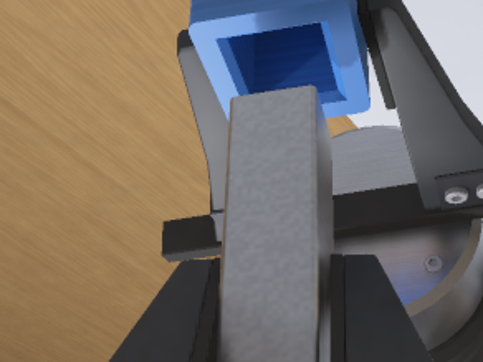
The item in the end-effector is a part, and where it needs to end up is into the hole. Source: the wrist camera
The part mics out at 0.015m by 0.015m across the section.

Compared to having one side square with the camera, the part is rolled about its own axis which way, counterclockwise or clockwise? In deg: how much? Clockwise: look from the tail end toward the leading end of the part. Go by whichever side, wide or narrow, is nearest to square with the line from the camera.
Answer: 15° counterclockwise
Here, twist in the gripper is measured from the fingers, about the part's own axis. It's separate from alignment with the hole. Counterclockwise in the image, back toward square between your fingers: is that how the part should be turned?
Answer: No
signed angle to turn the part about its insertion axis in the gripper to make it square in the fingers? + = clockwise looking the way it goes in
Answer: +9°
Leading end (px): (282, 121)
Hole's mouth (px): (284, 70)
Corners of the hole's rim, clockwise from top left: (226, 43), (320, 28), (338, 95), (252, 108)
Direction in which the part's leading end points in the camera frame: [-0.02, -0.87, 0.49]
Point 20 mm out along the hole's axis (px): (283, 157)
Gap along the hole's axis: 11.8 mm
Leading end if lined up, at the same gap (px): (283, 120)
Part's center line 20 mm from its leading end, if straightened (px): (280, 215)
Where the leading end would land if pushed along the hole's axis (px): (283, 71)
